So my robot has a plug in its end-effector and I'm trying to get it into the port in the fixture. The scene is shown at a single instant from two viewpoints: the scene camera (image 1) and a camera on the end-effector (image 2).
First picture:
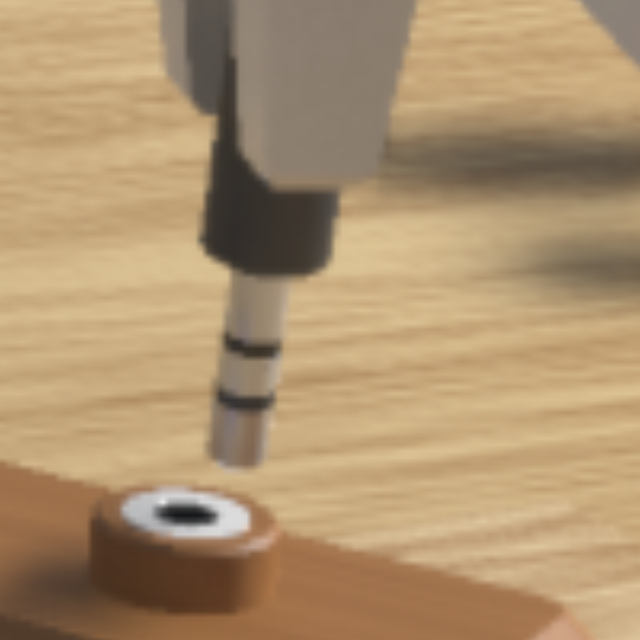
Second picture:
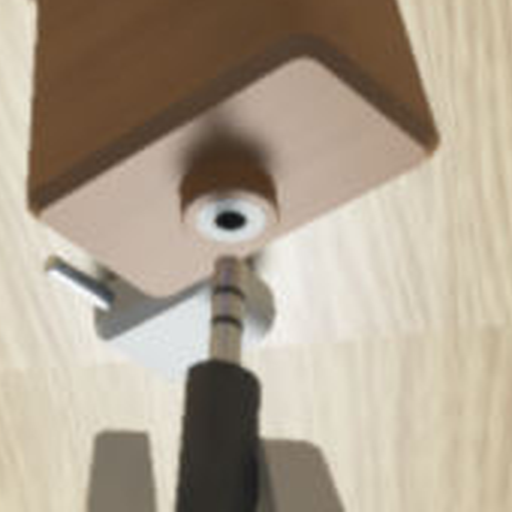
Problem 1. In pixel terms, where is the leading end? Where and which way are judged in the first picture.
x=234, y=461
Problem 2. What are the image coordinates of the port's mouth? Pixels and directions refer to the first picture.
x=186, y=514
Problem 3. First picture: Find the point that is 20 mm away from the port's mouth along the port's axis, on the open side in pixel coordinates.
x=211, y=189
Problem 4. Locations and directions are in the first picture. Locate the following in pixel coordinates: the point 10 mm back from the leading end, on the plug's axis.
x=256, y=309
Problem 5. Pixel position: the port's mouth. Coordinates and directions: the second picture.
x=230, y=220
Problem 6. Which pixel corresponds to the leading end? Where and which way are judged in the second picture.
x=230, y=260
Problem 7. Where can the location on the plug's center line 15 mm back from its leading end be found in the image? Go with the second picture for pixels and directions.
x=222, y=390
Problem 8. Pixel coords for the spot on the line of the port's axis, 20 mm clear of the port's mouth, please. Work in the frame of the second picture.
x=250, y=395
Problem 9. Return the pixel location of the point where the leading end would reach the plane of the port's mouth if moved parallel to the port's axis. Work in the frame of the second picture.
x=227, y=235
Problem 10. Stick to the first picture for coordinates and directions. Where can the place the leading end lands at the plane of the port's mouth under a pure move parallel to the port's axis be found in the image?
x=230, y=513
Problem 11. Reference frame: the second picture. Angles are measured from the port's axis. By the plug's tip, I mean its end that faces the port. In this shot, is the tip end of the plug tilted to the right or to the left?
It's tilted to the right.
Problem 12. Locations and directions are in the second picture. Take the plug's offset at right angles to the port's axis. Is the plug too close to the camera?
No.
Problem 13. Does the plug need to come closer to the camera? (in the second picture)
Yes.
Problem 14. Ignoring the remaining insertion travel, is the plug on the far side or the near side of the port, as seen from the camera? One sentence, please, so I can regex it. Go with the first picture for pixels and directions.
It is on the far side.
